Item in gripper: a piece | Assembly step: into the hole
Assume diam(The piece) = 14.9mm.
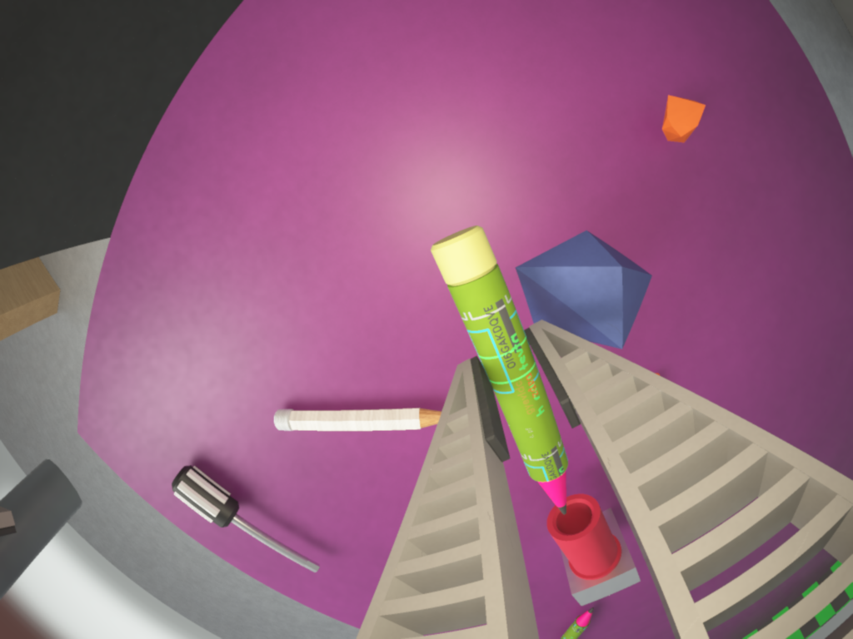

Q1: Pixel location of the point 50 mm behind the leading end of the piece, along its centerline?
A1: [534, 428]
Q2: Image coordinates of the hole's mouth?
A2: [573, 516]
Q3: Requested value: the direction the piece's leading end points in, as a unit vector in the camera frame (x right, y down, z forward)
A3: [0.42, 0.87, 0.27]
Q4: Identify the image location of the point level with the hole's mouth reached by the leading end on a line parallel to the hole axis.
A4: [579, 537]
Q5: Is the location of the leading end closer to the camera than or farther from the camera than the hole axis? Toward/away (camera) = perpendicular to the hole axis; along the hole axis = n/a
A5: Closer
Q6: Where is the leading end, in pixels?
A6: [564, 513]
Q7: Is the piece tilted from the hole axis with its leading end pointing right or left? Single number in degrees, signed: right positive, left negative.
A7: -7
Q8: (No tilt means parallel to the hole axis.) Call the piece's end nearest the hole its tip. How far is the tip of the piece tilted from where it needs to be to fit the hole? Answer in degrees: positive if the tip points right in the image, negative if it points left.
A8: -7°
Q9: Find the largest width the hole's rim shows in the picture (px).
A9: 39 px
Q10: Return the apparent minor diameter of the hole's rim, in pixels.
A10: 29 px
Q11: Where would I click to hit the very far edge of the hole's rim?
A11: [565, 504]
